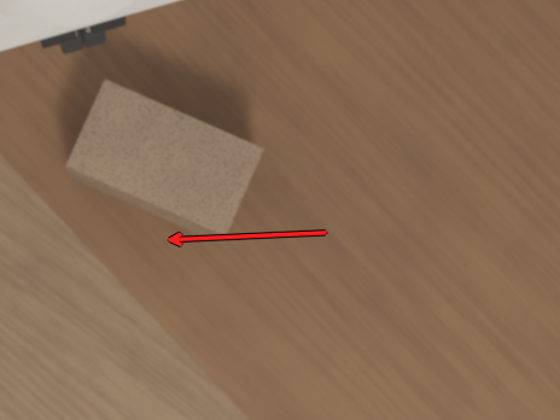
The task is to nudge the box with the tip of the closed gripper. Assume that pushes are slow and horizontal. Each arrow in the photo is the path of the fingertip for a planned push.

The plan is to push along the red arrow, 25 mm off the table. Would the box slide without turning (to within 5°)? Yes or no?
No
